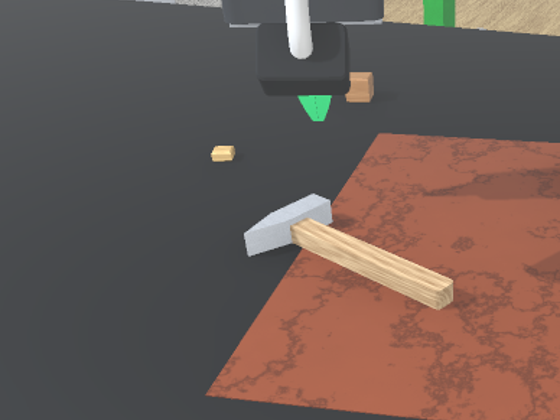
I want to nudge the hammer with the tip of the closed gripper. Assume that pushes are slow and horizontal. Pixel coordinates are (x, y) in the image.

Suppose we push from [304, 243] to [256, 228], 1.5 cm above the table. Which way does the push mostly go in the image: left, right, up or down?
left

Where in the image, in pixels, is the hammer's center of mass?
[301, 226]

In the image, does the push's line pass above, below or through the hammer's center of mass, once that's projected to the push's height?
Below it

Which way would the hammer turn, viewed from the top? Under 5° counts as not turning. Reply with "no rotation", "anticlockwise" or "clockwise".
clockwise
